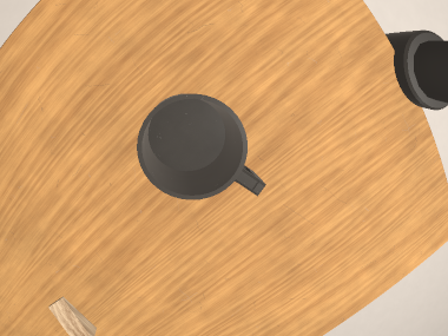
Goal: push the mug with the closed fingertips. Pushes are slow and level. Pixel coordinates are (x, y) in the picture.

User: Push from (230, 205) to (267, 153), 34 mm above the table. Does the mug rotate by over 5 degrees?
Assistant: Yes
